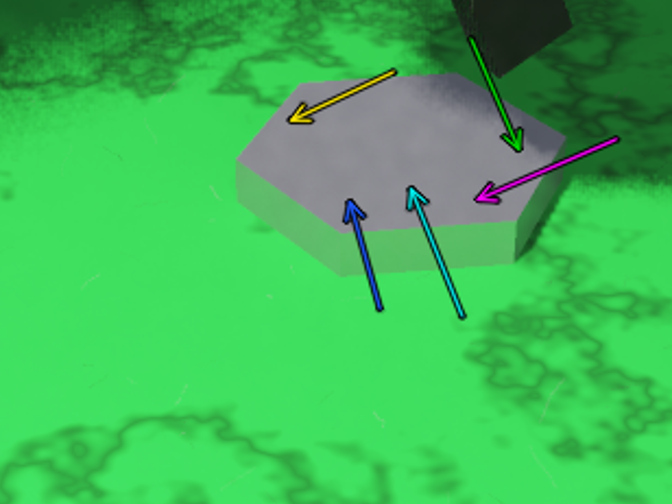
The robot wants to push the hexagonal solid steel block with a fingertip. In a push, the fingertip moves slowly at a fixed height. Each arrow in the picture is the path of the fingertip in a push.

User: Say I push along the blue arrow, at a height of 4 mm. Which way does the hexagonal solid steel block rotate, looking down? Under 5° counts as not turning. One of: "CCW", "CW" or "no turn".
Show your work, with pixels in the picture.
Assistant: The push goes from (380, 309) to (350, 202).
In the picture, it goes mostly up.
The center of mass is at (401, 169). Projected to the push's height, it's at (401, 175).
The push's line passes left of the center of mass.
Pushing up, left of the center of mass, turns it clockwise.
Answer: CW
